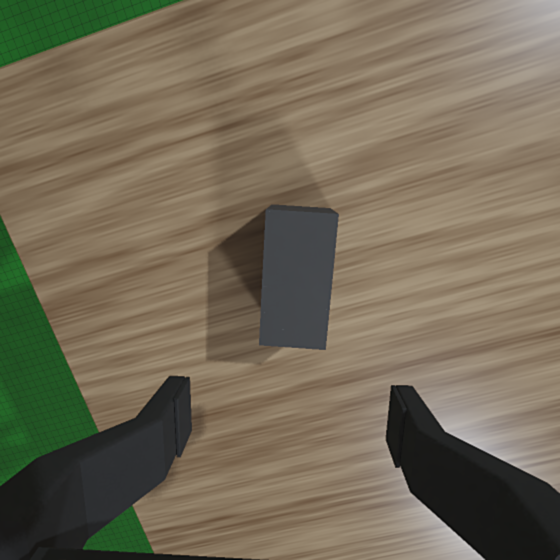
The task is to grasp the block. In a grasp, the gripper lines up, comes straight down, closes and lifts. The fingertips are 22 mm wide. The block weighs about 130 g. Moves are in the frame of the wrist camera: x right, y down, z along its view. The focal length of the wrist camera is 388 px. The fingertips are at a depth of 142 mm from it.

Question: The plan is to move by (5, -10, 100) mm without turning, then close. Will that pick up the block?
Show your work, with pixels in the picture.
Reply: Open fingertips: (236, 337) and (351, 342)
Their height above the table: 27 mm
Way in: clear.
The fingers overlap it by 23 mm from their tips.
Width at the pads: 37 mm
Once gripped, the pads press on it head-on.
Weight: about 130 g
Center of mass: (296, 272), 37 mm horizontally from the middle of where it's gripped
The pads can hold that.
Answer: Yes.

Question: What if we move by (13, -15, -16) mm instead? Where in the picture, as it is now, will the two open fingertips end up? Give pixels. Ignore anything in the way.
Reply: (219, 374) and (440, 383)

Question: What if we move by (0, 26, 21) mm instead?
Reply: (202, 448) and (373, 456)
